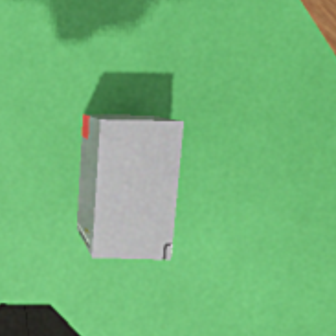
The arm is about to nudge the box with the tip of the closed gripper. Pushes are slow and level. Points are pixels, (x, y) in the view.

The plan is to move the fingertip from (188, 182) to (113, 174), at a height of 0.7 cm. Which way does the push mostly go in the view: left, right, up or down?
left

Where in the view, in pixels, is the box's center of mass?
(123, 181)

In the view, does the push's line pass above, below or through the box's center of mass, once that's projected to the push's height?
Through it

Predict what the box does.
It slides along with almost no turn.
